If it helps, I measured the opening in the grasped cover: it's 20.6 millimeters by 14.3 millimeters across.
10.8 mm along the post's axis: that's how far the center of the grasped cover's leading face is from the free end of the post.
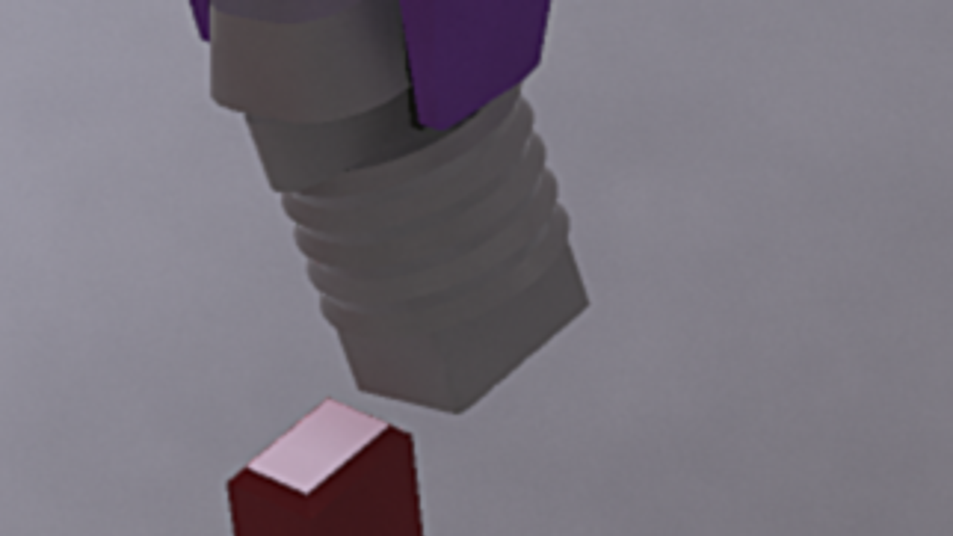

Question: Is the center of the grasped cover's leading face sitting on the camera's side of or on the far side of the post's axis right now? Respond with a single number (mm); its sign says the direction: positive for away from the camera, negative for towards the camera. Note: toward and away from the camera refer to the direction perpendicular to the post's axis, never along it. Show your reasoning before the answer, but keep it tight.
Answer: Leading end at (473, 347), post at (317, 445)
Gap along the axis ≈ 10.8 mm
Pushed straight on, it lands at (480, 416)
Its miss has a component of 10.2 px away from the camera
Scale that way ≈ 4.94 px/mm
Offset = 10.2 / 4.94 = 2.1 mm
Answer: 2.1
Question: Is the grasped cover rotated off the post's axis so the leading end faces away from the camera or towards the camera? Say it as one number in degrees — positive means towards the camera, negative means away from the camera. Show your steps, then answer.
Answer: If it were straight, the grasped cover would be seen about 53° from end-on
It's seen about 60° from end-on
Its rear end leans 60 - 53 = 7° away from the camera, so its leading end points towards the camera
Answer: 7
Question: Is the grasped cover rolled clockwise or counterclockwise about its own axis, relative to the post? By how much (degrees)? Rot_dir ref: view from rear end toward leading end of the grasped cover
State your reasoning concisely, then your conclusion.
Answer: Across its leading end, its midline runs from (406, 404) to (540, 291)
Matched to the post, that would run from (410, 405) to (536, 290)
So it's rolled about 3° clockwise
Answer: 3° clockwise
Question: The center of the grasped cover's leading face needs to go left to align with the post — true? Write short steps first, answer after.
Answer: Leading end at (473, 347), post at (317, 445)
Gap along the axis ≈ 10.8 mm
Pushed straight on, it lands at (480, 416)
Its miss has a component of 165.1 px right
Scale that way ≈ 8.06 px/mm
Offset = 165.1 / 8.06 = 20.5 mm
Answer: Yes
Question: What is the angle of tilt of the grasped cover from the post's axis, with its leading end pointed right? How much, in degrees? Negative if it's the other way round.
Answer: 12
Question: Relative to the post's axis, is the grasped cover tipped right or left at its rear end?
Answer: Left
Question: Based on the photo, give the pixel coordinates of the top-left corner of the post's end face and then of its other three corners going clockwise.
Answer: (246, 466), (328, 398), (388, 424), (306, 493)
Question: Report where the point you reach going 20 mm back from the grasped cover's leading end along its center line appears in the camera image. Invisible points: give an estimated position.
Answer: (426, 213)
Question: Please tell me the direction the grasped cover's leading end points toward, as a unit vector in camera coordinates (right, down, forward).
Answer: [0.37, 0.78, 0.51]
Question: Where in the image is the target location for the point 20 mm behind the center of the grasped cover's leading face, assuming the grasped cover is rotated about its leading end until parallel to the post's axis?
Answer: (461, 216)
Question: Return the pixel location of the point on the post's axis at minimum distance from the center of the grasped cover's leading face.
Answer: (309, 377)
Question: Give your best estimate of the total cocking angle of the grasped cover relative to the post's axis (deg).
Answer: 14
